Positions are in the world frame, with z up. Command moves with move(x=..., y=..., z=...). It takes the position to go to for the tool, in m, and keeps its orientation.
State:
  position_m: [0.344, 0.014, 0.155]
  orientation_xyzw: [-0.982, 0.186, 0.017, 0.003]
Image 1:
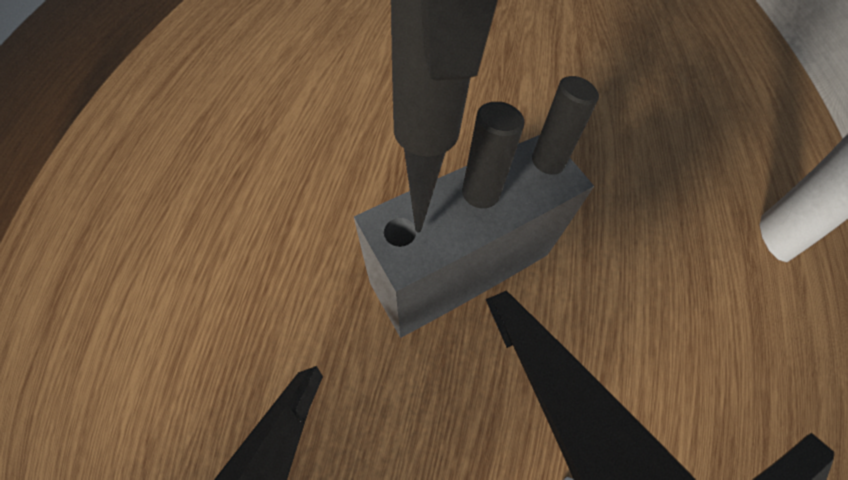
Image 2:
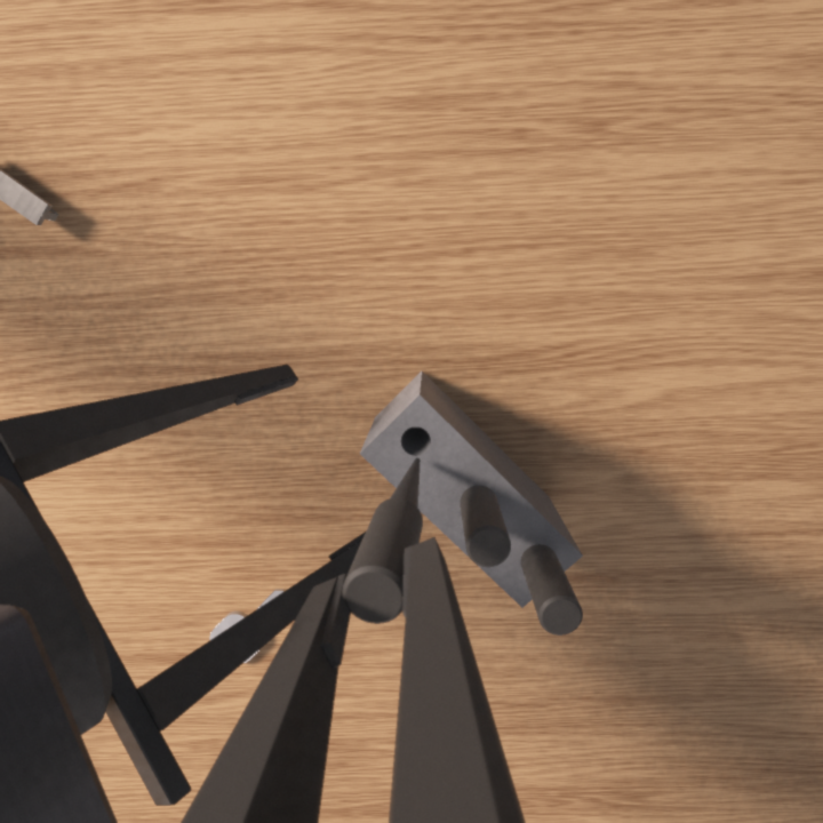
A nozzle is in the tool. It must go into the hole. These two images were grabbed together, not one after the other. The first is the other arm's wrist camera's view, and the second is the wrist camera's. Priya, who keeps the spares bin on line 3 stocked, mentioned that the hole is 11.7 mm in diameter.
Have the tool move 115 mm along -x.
move(x=0.229, y=0.014, z=0.155)
